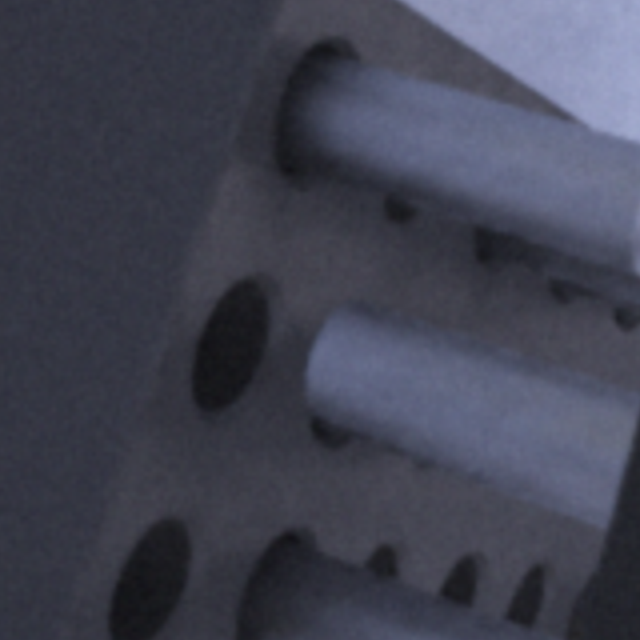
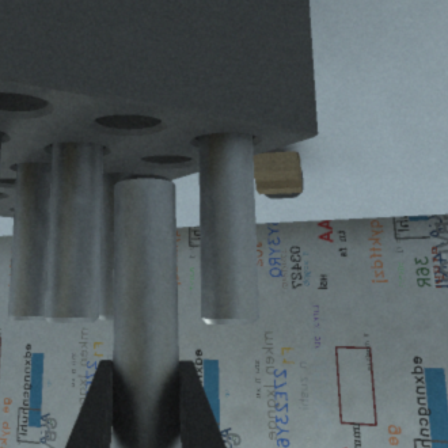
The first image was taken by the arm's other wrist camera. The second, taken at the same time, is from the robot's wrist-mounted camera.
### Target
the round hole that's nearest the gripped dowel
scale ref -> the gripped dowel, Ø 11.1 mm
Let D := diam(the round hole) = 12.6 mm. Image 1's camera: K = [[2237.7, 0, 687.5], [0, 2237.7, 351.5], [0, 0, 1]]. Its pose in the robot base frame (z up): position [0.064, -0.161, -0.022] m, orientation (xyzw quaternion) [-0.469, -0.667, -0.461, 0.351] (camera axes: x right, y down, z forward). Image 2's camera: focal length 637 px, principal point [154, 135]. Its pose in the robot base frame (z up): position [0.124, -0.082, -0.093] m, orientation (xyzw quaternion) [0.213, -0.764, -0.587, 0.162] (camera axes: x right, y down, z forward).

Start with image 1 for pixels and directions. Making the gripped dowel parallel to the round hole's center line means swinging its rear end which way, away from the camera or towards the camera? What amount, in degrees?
3° away
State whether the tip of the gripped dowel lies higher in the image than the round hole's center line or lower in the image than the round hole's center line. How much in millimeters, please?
2.1 mm higher
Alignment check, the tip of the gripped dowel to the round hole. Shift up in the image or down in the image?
Down
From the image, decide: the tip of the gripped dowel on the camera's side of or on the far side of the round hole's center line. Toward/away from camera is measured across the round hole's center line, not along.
Camera's side
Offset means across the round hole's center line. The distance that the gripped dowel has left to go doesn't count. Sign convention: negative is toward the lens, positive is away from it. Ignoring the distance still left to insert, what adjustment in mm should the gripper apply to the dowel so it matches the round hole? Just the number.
2.7
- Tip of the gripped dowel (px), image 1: [333, 356]
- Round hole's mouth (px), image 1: [239, 349]
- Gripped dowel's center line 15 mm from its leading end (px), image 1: [477, 407]
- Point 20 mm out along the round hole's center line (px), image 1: [429, 414]
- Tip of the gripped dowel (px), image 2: [144, 180]
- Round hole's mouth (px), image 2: [128, 125]
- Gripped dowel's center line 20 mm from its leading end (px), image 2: [145, 293]
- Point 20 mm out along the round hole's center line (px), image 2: [126, 232]
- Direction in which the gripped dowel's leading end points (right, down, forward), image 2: [-0.01, -0.95, 0.30]
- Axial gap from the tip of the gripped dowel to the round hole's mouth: 10.6 mm
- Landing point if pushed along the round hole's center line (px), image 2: [145, 124]
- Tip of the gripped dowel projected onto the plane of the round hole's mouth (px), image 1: [233, 322]
